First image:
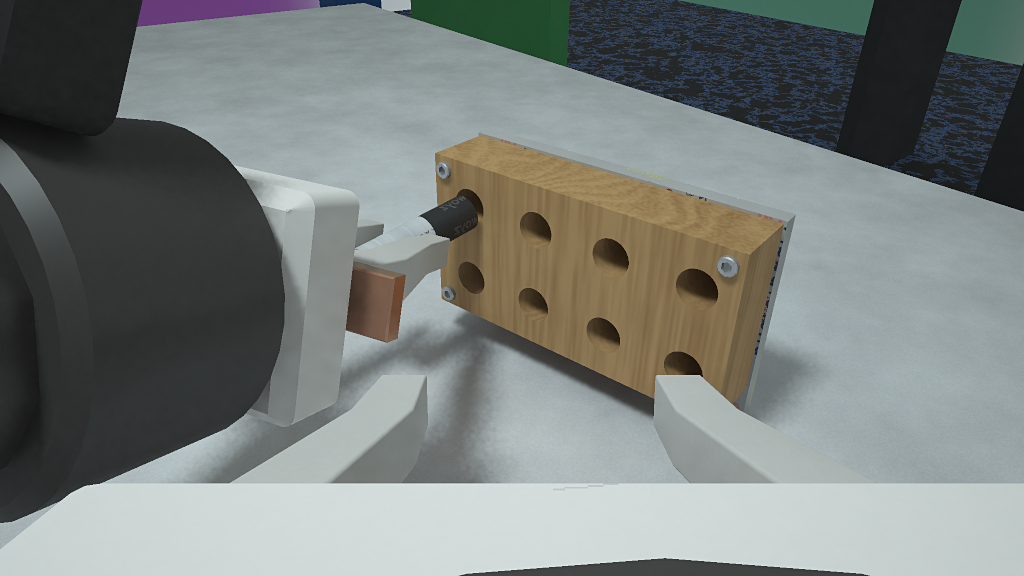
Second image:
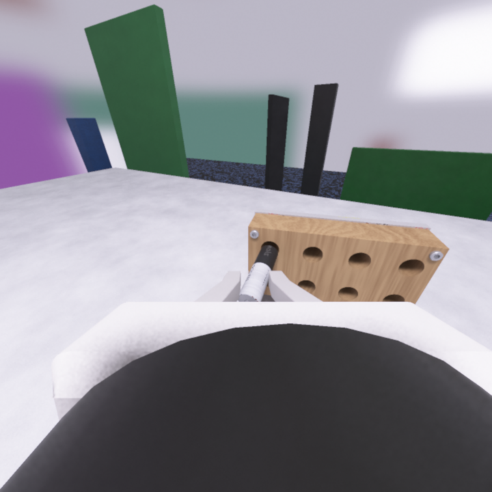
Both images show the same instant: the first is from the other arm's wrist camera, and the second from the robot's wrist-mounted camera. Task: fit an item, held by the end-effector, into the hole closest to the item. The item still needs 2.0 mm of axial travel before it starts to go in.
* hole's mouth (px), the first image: [469, 206]
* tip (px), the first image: [466, 212]
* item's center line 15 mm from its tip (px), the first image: [437, 227]
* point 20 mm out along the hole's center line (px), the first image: [434, 223]
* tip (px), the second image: [269, 252]
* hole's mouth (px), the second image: [269, 249]
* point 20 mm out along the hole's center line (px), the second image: [265, 263]
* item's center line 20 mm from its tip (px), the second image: [262, 269]
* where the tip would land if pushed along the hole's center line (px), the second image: [269, 250]
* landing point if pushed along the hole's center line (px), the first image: [469, 210]
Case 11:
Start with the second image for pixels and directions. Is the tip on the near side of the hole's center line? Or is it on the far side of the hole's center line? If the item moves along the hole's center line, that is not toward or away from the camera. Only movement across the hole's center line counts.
far side
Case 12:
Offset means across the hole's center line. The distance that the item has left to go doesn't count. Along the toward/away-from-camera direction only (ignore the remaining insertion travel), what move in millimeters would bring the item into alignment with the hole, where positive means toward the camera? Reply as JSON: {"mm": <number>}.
{"mm": 1.6}
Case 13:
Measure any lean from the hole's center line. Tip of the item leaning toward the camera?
Yes
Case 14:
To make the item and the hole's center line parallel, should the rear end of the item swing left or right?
right
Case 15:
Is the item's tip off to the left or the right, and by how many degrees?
The right, 4°
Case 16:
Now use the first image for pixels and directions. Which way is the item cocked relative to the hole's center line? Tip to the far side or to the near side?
near side
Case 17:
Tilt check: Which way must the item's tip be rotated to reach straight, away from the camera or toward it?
The tip must be rotated 8° away from the camera.
